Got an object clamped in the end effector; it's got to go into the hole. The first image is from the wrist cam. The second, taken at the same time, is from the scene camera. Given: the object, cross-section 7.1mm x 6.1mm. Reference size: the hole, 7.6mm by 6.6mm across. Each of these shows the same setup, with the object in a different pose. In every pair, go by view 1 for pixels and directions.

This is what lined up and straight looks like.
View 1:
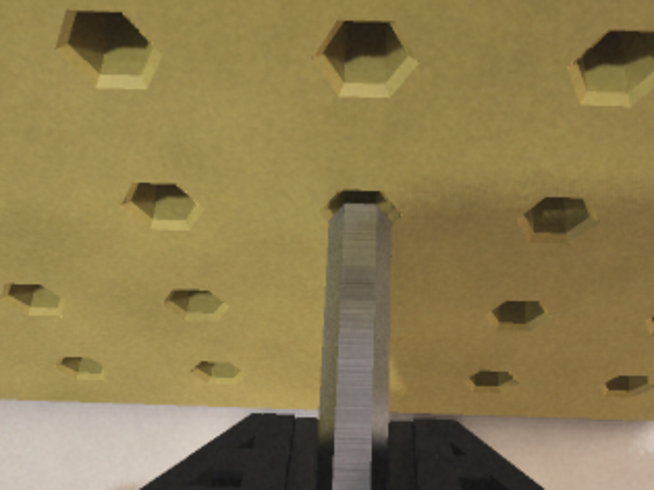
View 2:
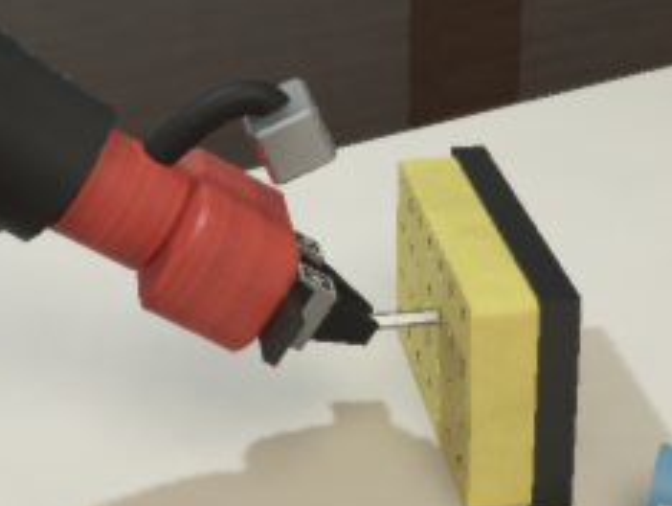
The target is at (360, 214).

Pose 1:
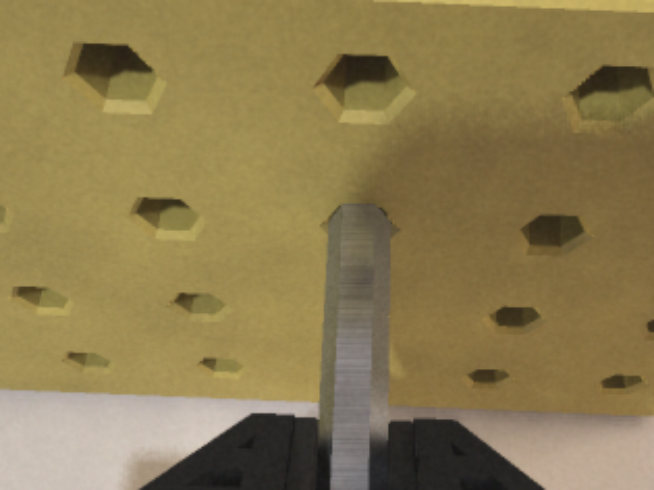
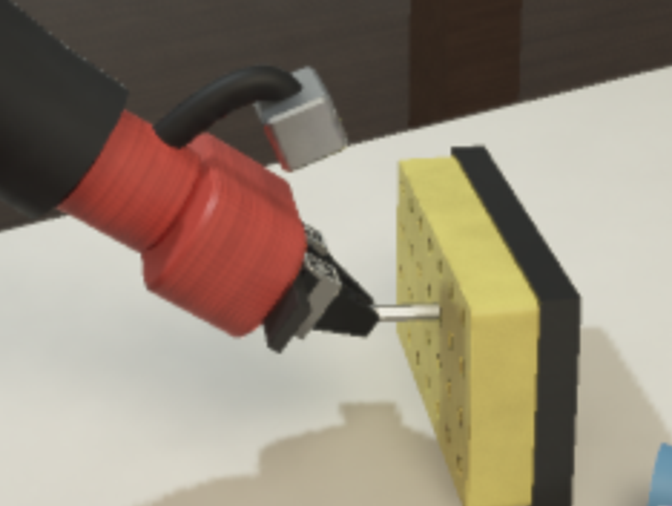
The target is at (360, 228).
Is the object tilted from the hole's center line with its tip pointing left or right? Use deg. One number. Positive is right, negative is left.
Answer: -0.5
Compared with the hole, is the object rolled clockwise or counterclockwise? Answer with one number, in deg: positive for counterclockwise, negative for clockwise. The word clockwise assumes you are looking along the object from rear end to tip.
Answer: 3.0

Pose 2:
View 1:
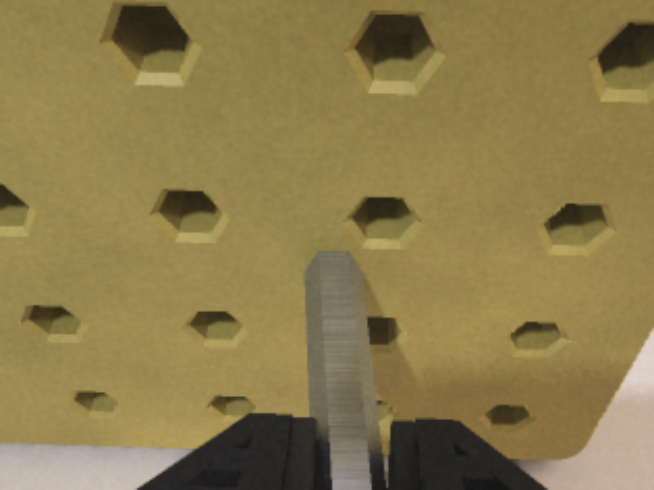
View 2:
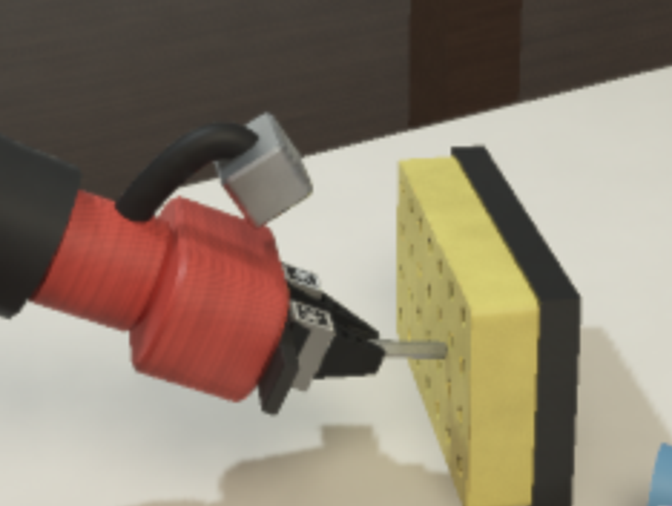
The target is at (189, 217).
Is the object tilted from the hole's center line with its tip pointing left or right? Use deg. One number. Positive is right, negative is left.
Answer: -3.5
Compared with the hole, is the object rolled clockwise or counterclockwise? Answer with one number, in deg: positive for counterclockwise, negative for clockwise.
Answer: -1.1
